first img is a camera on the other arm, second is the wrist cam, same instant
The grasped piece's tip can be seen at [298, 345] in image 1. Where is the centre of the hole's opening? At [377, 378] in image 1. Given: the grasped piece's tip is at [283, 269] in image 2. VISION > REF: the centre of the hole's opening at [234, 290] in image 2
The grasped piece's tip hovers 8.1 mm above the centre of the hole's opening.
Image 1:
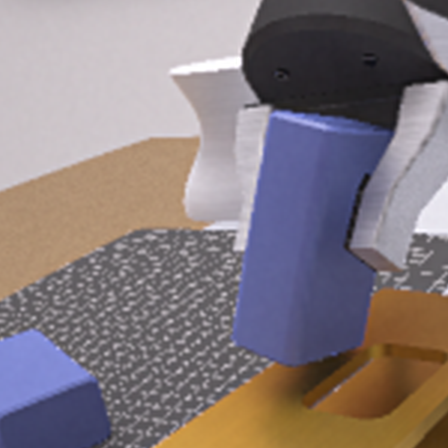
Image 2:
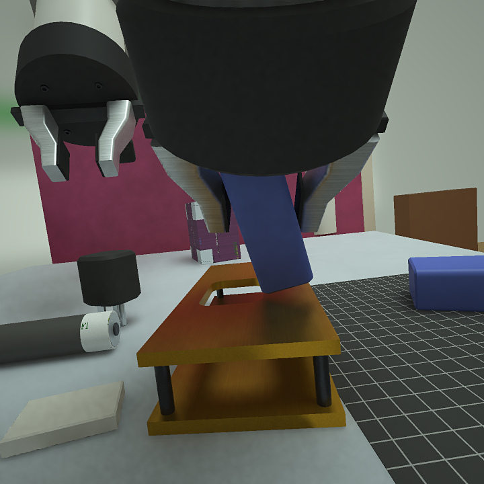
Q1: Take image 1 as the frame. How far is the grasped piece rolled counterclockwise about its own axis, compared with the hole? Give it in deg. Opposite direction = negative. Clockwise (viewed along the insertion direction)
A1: 0
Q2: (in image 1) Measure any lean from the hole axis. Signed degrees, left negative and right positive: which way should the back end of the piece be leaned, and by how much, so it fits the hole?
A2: -18°
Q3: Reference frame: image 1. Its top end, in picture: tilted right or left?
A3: right
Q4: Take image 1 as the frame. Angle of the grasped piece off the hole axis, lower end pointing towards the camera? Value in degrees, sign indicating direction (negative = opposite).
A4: 4
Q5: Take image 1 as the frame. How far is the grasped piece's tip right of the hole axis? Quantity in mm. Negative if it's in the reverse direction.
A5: -22.1
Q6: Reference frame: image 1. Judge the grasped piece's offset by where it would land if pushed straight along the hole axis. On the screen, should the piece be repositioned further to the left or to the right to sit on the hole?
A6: It should be repositioned further to the right.
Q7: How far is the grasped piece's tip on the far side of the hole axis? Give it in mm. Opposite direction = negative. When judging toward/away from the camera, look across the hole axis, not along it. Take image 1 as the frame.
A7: 14.9
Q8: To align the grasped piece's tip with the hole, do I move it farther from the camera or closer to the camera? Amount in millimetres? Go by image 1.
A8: Closer, 14.9 mm
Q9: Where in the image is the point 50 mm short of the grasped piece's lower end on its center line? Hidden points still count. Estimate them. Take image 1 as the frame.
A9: [327, 185]
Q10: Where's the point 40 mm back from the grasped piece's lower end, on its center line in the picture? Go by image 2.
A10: [261, 197]
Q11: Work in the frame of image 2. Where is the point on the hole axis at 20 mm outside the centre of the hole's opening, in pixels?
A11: [230, 252]
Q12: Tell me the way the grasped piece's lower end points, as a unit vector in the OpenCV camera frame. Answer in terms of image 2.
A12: [0.32, 0.89, 0.34]
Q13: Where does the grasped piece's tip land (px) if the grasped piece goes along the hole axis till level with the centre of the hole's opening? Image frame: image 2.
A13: [285, 284]
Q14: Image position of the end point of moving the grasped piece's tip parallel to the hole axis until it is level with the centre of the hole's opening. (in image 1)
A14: [303, 368]
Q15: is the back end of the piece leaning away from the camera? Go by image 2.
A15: no
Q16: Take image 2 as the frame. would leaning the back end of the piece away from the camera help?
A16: yes
